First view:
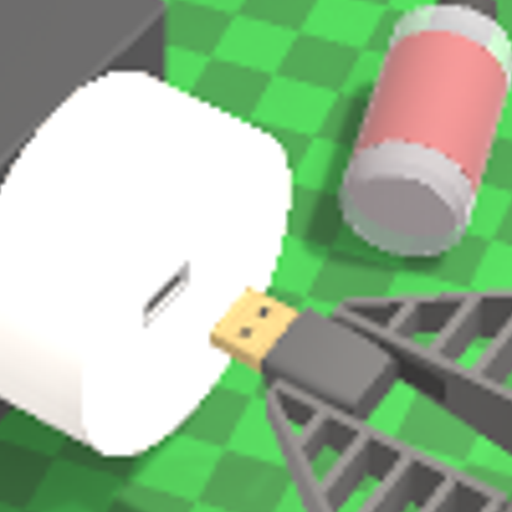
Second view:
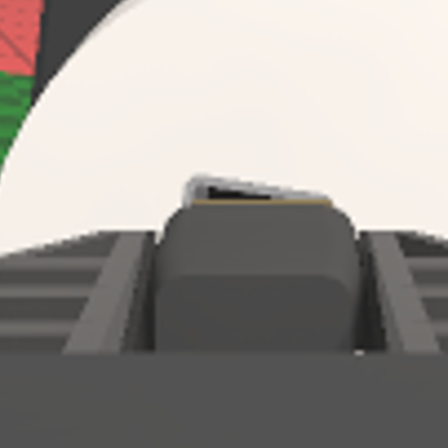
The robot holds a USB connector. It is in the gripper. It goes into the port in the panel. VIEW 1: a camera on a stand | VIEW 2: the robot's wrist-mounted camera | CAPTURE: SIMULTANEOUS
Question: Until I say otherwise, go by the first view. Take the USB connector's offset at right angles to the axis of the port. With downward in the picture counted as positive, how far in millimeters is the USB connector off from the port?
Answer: -1.8 mm
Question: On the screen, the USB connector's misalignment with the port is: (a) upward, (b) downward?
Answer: (a) upward
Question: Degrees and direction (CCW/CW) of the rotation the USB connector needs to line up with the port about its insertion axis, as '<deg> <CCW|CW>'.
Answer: 10 CW
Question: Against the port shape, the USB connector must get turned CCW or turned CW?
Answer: CW
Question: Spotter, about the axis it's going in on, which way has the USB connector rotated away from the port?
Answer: Counterclockwise
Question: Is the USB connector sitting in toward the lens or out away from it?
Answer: in
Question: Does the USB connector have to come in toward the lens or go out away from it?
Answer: out
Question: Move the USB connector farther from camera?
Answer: Yes
